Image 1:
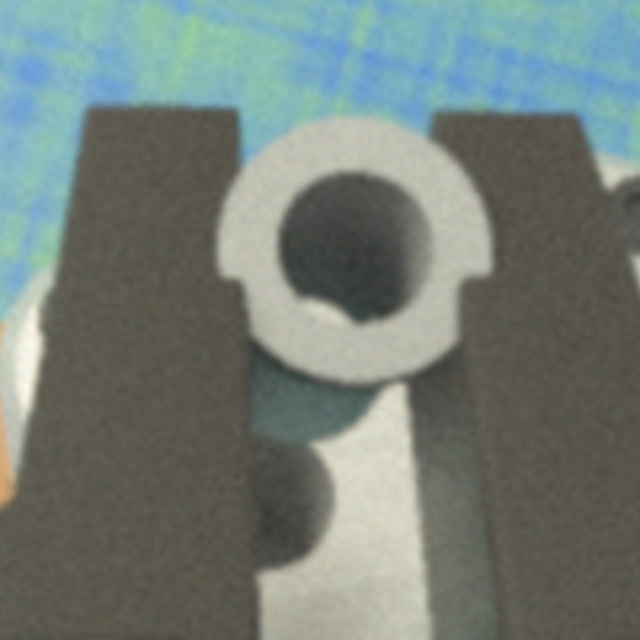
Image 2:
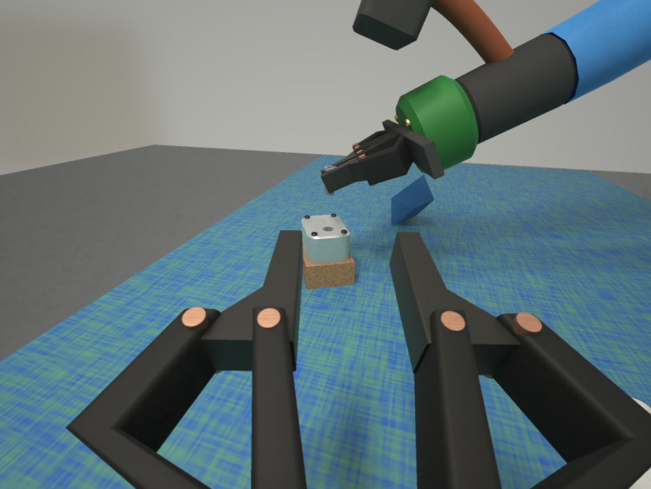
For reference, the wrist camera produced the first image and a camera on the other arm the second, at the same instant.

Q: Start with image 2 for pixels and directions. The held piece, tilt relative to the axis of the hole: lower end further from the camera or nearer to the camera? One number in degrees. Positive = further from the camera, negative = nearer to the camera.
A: -1
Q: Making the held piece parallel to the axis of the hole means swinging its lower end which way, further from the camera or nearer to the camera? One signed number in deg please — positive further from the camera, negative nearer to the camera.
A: 1
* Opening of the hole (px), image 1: (261, 498)
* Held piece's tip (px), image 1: (303, 363)
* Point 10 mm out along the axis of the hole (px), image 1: (274, 459)
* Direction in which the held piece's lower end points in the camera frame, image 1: [-0.01, 0.29, 0.96]
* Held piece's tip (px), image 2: (329, 193)
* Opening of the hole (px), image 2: (328, 229)
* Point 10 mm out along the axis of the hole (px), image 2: (328, 217)
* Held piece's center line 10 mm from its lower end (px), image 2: (330, 180)
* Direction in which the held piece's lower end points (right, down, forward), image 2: [-0.06, 0.89, 0.44]
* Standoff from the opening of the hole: 29.1 mm
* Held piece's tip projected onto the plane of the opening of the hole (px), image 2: (328, 229)
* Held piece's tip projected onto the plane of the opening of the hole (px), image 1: (259, 498)
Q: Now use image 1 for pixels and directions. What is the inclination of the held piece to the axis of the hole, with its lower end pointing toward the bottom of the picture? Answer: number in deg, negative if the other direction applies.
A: -3
